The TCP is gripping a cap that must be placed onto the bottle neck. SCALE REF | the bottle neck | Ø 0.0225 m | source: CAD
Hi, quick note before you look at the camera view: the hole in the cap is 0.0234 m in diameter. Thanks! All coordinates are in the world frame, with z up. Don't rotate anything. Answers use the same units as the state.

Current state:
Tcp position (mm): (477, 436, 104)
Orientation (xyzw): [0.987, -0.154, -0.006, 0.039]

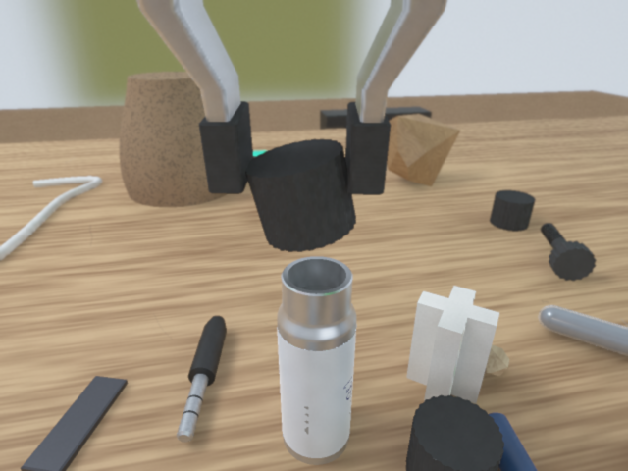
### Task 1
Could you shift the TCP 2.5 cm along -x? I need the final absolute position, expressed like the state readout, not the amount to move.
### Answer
(452, 436, 104)

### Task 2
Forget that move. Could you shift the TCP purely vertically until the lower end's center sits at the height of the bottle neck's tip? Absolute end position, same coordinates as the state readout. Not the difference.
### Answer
(477, 436, 92)
